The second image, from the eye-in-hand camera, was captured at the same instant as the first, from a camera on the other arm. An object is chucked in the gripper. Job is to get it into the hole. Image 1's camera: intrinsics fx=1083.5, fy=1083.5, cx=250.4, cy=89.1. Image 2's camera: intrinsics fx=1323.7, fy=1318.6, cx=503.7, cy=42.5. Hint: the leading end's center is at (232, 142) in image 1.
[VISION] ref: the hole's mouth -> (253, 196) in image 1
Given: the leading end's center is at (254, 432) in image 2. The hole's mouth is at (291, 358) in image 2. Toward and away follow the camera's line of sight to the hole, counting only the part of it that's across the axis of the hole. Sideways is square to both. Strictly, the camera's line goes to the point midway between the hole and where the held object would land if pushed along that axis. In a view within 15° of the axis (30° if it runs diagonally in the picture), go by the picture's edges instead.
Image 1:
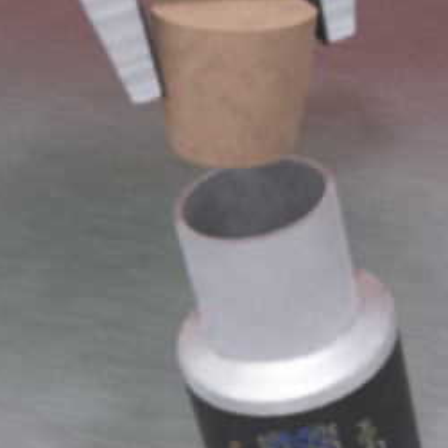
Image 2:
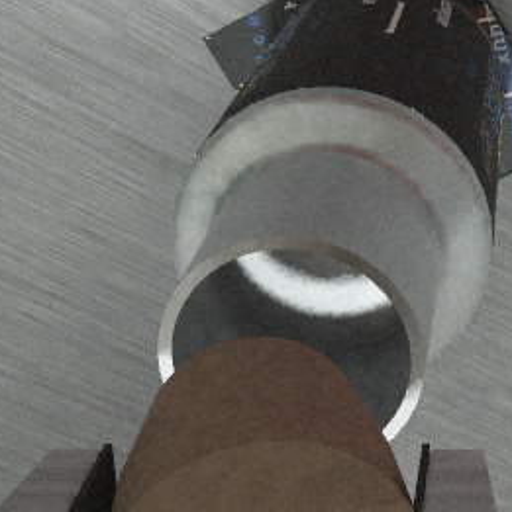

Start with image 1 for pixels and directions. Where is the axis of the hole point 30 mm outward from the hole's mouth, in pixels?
(221, 66)
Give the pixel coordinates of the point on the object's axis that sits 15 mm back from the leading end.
(233, 71)
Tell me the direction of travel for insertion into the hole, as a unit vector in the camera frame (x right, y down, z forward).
[0.21, 0.89, 0.41]
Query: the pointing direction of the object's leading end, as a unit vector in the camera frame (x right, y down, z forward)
[-0.02, 0.94, 0.34]
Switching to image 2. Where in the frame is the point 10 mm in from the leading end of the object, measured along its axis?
(257, 481)
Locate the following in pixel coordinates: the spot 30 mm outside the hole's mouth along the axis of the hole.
(239, 505)
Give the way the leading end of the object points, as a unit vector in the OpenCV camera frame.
[-0.22, -0.25, 0.94]
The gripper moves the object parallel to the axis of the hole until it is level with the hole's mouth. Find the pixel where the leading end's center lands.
(277, 369)
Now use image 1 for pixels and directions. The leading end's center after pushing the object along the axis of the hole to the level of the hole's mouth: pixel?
(246, 202)
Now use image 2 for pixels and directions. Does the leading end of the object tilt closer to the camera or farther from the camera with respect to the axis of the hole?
farther
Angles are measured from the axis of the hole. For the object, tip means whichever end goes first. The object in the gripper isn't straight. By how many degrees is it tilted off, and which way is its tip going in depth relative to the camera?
6°, tip away from the camera
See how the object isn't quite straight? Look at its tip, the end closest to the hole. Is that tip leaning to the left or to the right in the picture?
Left
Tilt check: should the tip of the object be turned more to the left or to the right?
right
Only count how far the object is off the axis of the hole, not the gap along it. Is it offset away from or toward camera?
Away
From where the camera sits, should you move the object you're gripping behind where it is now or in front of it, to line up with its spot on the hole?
In front
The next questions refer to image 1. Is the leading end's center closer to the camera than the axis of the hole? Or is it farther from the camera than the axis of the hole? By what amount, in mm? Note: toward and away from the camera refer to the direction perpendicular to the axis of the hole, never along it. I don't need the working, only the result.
2 mm closer
